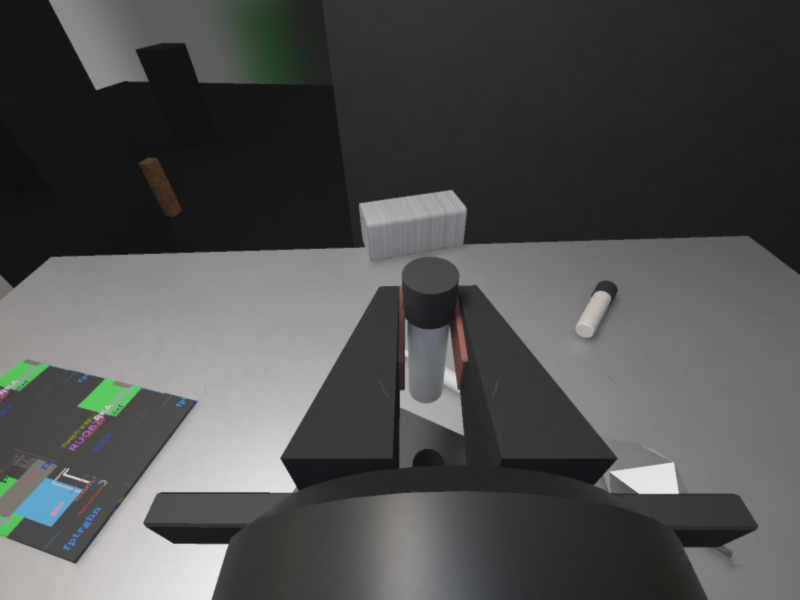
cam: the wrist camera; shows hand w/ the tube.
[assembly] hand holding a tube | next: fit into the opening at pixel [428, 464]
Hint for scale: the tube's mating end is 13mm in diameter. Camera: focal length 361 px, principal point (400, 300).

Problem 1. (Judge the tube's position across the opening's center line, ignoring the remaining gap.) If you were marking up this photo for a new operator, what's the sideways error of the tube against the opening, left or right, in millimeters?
Left, 2.8 mm
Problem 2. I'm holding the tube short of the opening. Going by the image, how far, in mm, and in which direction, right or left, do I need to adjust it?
2.8 mm, right
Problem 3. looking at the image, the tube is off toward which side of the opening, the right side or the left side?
the left side
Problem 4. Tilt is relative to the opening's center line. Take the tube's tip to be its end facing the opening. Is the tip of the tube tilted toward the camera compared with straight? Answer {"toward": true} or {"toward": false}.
{"toward": false}
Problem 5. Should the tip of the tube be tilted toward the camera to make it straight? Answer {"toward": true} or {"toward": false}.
{"toward": true}
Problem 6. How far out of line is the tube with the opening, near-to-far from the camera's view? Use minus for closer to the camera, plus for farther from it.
+13.3 mm
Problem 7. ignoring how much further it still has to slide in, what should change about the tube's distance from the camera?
make it closer
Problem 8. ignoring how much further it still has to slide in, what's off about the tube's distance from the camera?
it's too far
